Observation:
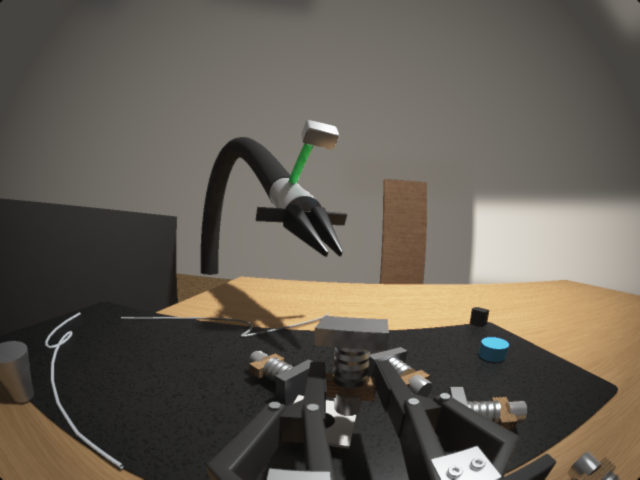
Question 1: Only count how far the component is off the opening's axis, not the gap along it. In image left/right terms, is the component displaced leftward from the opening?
No
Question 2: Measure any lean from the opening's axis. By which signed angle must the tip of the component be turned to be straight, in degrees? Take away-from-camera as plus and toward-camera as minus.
+2°
